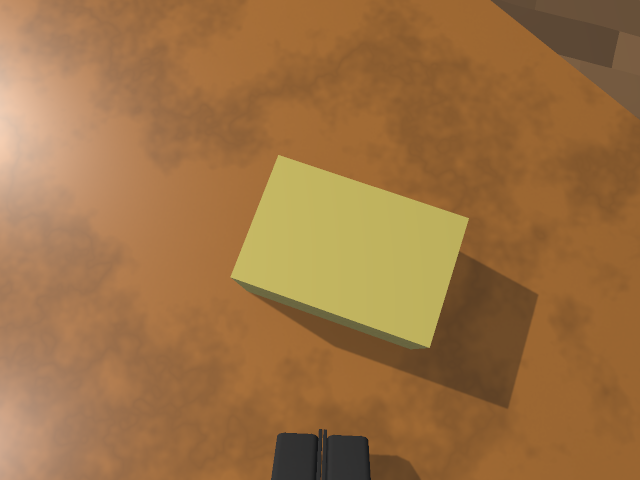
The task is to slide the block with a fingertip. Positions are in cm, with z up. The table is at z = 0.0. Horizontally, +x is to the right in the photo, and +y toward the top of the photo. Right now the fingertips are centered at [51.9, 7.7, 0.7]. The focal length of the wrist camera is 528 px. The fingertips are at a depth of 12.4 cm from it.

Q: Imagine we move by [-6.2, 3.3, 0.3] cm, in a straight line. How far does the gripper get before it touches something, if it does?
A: All the way
